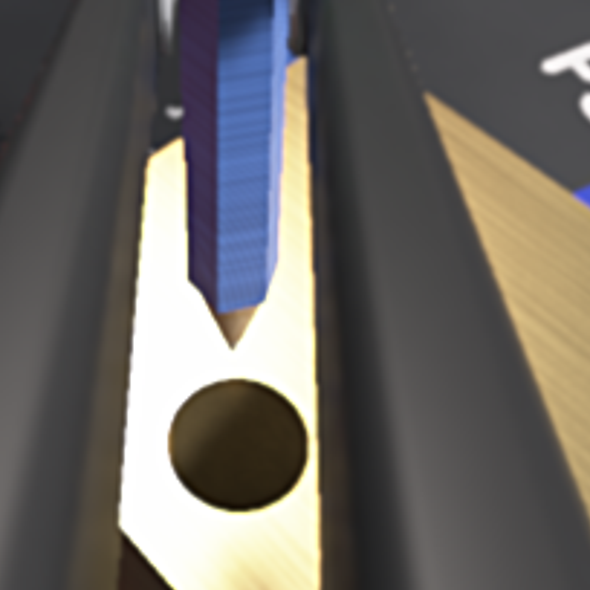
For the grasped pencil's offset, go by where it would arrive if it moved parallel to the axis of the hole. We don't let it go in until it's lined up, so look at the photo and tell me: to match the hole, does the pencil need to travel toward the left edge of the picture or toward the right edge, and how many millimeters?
Toward the right edge, 0.8 mm
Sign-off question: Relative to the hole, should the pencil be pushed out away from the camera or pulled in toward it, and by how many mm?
In toward the camera, 1.2 mm
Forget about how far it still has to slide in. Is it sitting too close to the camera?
No
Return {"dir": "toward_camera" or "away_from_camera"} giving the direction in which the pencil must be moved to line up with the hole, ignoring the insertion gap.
{"dir": "toward_camera"}
